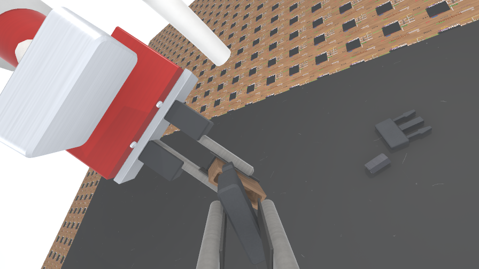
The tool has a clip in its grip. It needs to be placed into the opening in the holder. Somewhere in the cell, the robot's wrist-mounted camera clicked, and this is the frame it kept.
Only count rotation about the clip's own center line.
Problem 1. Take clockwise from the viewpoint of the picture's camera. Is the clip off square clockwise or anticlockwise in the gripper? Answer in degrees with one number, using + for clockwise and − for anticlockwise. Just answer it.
-23

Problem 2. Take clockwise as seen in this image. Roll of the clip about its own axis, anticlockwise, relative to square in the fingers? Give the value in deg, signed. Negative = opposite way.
23

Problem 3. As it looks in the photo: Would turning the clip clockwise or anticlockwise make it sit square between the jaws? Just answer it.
Clockwise
